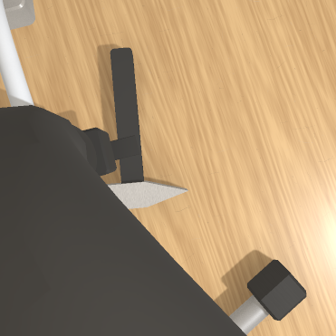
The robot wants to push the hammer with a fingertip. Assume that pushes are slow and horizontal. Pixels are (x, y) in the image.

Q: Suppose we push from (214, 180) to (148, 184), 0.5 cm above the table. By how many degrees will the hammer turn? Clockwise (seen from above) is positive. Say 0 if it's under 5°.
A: 6
